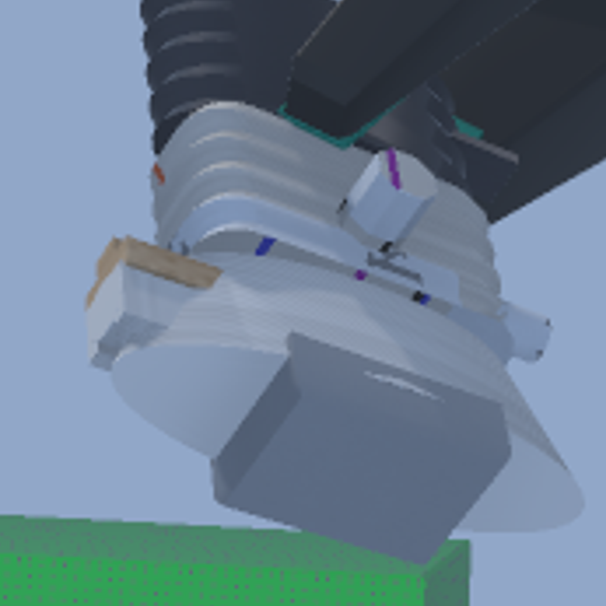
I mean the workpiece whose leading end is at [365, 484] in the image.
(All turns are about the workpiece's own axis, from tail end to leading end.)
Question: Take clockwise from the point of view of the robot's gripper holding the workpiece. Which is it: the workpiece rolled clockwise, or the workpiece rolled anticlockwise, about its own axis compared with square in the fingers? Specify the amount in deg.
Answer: Anticlockwise, 20°

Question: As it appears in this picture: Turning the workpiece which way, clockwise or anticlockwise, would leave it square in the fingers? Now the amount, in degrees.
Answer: Anticlockwise, 20°

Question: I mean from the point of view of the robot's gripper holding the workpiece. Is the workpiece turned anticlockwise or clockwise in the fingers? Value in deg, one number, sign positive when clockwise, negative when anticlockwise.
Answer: -20

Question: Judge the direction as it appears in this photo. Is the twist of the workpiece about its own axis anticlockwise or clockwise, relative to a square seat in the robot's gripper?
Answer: Clockwise
